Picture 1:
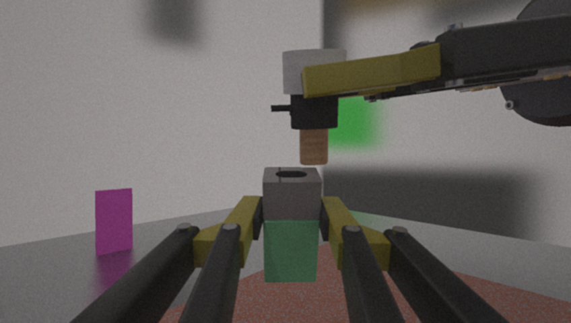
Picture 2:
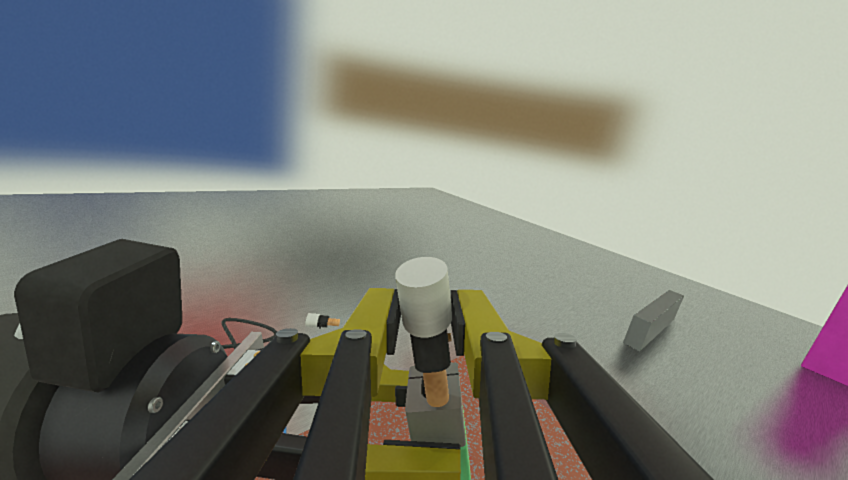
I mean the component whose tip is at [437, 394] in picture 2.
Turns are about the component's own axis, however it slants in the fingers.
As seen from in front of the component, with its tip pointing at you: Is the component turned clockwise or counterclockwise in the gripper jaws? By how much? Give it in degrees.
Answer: 0°
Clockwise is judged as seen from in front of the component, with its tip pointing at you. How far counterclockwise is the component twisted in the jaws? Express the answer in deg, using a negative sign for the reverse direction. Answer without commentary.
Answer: 0
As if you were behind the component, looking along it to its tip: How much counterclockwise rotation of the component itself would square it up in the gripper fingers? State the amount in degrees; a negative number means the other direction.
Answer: 0
